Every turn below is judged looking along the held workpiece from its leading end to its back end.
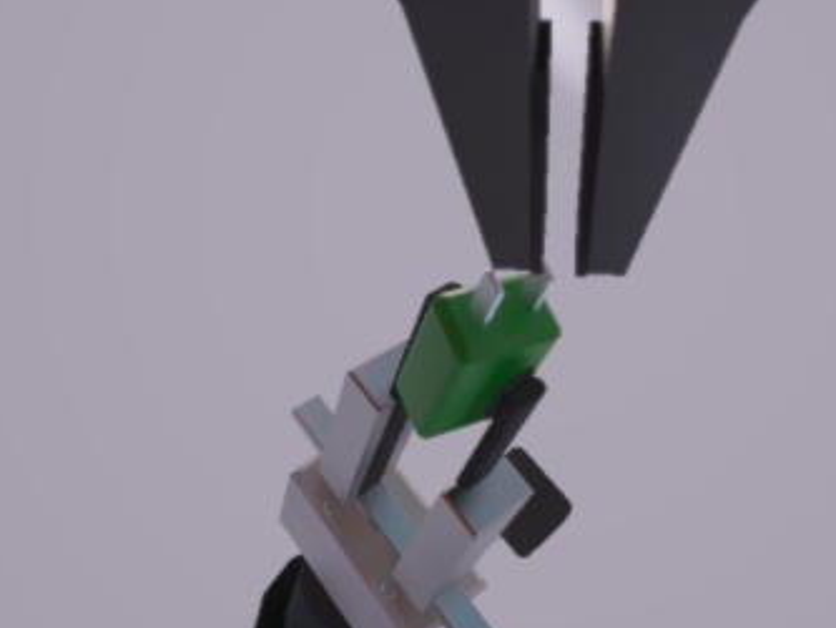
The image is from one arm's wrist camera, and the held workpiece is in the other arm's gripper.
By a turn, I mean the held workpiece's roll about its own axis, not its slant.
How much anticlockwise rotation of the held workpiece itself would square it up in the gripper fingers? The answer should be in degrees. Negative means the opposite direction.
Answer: 16
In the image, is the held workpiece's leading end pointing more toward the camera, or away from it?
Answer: toward
